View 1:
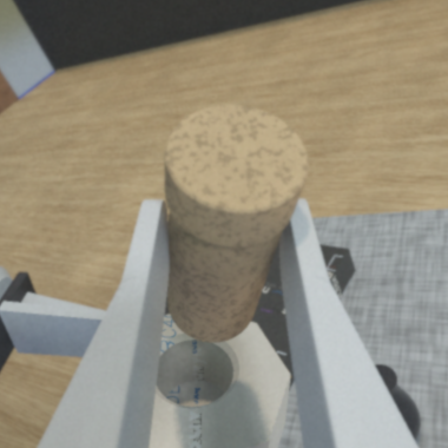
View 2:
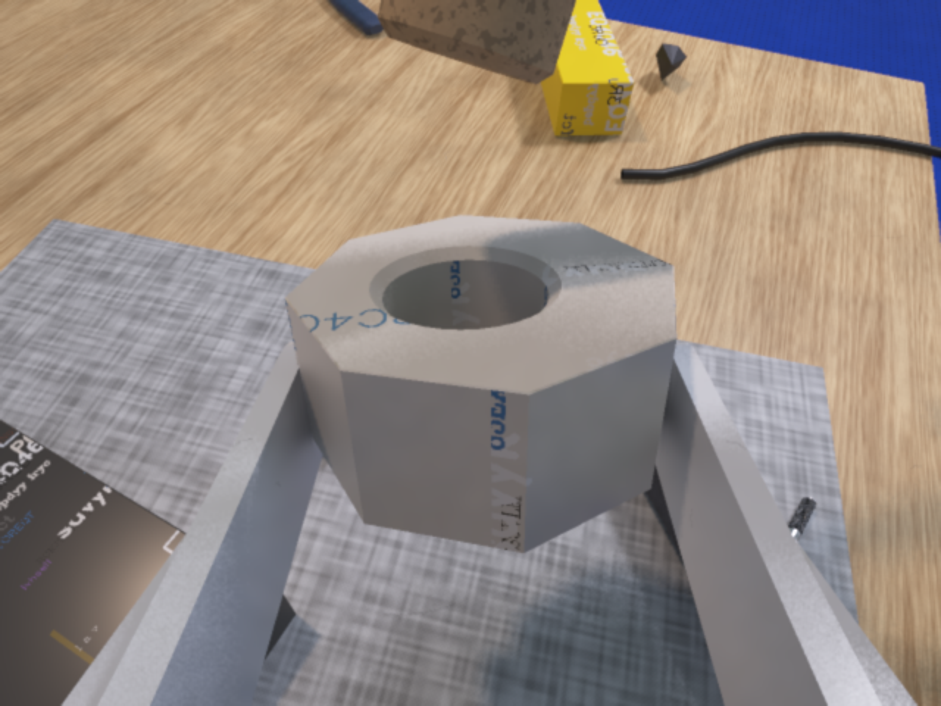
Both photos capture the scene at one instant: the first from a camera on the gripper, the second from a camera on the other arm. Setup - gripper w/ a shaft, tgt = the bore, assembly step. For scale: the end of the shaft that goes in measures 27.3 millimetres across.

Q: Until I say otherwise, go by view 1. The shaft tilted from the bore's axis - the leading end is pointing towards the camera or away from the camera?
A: away
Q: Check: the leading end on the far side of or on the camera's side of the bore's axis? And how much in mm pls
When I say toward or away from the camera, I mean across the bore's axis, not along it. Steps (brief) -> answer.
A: View 1: leading end at x=211, y=303, bore at x=193, y=367
View 2: leading end at x=463, y=61, bore at x=465, y=282
Let g be the gap along the axis, d the offset away from view 1's camera, and s the offset to the right in view 1
s ≈ 6.8 mm
In view 1 it looks 18.7 mm out along the axis: 0.61 g + 0.79 d - 0.02 s = 18.7
In view 2 it looks 33.2 mm out along the axis: 0.9 g - 0.07 d + 0.42 s = 33.2
Solving: g = 33.6 mm, d = -2.1 mm
So: camera's side, 2.1 mm
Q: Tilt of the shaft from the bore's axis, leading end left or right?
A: left
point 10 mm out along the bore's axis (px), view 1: x=192, y=348
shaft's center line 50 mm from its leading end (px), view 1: x=227, y=209
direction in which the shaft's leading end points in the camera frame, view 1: [-0.06, 0.59, 0.81]
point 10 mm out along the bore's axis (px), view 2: x=463, y=226
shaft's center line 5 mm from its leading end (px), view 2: x=472, y=25
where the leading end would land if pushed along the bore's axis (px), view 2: x=468, y=265
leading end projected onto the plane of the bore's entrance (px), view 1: x=213, y=370
